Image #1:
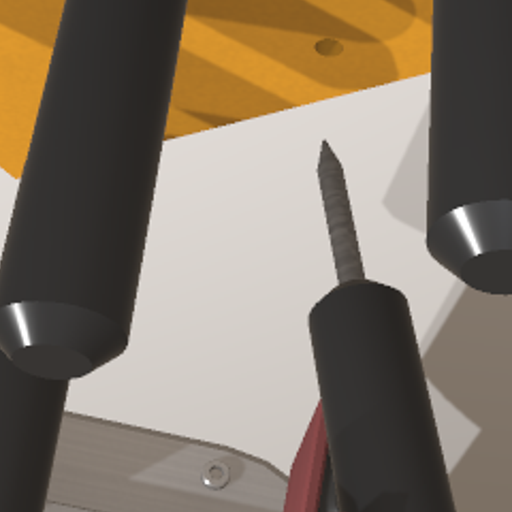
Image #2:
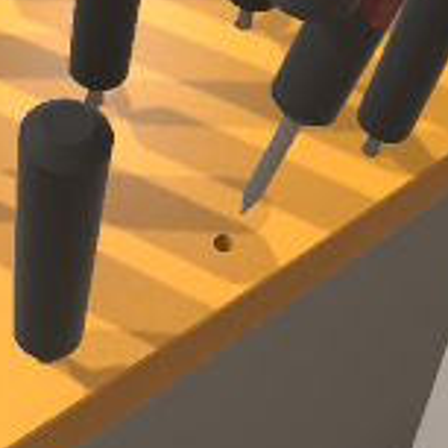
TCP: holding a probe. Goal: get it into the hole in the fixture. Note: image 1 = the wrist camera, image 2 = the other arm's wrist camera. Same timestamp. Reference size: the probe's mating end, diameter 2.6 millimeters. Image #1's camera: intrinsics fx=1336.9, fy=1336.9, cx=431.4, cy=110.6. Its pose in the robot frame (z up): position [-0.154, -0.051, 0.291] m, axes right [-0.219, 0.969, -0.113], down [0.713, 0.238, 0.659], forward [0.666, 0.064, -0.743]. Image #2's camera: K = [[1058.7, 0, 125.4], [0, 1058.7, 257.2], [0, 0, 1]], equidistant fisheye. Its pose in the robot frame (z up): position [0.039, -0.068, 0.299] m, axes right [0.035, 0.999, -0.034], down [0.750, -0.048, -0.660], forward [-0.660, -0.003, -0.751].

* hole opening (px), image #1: (329, 47)
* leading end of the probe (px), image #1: (324, 140)
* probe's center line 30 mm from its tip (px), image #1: (374, 395)
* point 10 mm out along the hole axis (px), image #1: (322, 125)
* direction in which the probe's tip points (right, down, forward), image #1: [-0.20, -0.72, 0.67]
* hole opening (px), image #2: (223, 243)
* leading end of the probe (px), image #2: (241, 212)
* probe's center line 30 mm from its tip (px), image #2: (332, 48)
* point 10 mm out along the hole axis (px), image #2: (236, 205)
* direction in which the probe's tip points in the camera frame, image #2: [-0.29, 0.62, 0.73]
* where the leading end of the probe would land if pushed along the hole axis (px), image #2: (227, 253)
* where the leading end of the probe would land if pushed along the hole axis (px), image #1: (331, 58)

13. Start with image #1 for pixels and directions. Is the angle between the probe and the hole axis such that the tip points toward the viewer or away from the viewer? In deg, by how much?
away, 8 degrees

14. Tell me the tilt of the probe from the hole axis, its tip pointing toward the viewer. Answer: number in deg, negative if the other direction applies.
-8

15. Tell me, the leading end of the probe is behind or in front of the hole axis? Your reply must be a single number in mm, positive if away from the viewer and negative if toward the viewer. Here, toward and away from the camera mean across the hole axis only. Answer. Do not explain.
2

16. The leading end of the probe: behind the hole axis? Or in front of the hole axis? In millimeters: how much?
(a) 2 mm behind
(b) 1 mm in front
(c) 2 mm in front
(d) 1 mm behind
a

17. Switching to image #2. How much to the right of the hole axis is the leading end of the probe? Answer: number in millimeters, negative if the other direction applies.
1

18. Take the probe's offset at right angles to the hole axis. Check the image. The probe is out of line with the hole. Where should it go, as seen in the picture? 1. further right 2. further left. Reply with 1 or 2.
2
